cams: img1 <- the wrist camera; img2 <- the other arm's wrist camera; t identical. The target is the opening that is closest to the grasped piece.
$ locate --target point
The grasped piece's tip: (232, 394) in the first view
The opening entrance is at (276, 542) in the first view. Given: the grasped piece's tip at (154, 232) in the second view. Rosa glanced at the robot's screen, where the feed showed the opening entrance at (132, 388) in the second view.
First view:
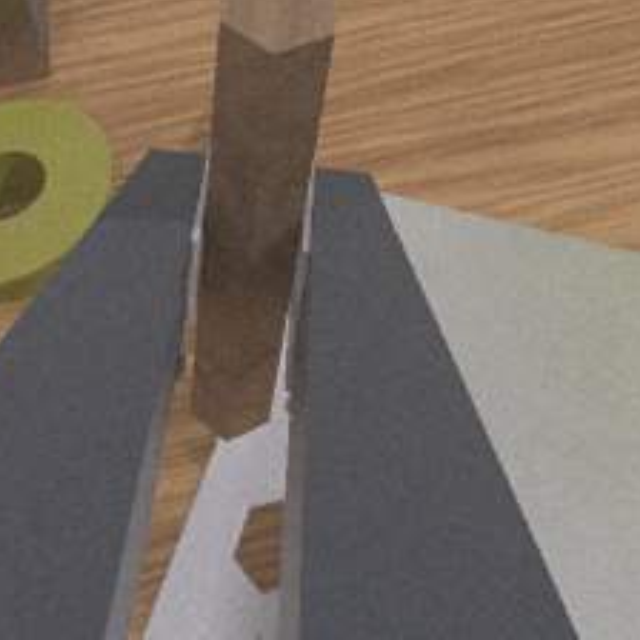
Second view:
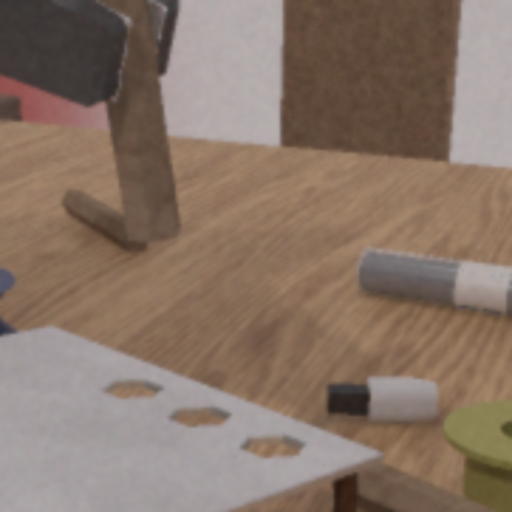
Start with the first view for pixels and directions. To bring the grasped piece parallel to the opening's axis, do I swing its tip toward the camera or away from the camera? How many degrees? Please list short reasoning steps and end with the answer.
Tip at (232, 394)
50 mm back along its center line: (257, 191)
If it were straight, that would be at (181, 173)
The difference has a component of 33.8 px toward the camera
At about 7.28 px/mm, that's 33.8 / 7.28 = 4.6 mm
Its tail end leans asin(4.6 / 50) = 5° that way, so its tip points away from the camera
Answer: toward, 5°
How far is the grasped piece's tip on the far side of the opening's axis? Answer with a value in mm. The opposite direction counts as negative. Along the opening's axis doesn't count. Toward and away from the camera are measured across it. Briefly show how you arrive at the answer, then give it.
The first view: tip at (232, 394), opening at (276, 542)
The second view: tip at (154, 232), opening at (132, 388)
Let g be the gap along the axis, d the offset away from the first view's camera, and s the offset to the right in the first view
s ≈ -1.5 mm
In the first view it looks 18.6 mm out along the axis: 0.38 g + 0.93 d + 0.01 s = 18.6
In the second view it looks 34.5 mm out along the axis: 0.94 g - 0.1 d - 0.31 s = 34.5
Solving: g = 36.7 mm, d = 5.0 mm
Answer: 5.0
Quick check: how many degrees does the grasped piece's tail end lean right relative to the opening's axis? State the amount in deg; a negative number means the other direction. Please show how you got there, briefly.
Tip at (232, 394)
50 mm back along its center line: (257, 191)
If it were straight, that would be at (181, 173)
The difference has a component of 69.0 px right
At about 8.83 px/mm, that's 69.0 / 8.83 = 7.8 mm
Its tail end leans asin(7.8 / 50) = 9° that way, so its tip points left
Answer: 9
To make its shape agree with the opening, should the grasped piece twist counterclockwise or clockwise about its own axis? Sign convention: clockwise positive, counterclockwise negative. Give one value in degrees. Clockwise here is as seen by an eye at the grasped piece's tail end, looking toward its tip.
15
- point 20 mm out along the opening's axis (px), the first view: (263, 482)
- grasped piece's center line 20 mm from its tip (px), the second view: (140, 144)
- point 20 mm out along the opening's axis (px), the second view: (131, 304)
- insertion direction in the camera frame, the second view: [-0.06, 0.92, 0.39]
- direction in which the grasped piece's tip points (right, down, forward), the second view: [0.05, 0.85, 0.52]
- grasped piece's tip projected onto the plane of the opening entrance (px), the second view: (156, 388)
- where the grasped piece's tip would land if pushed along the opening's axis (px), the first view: (259, 511)
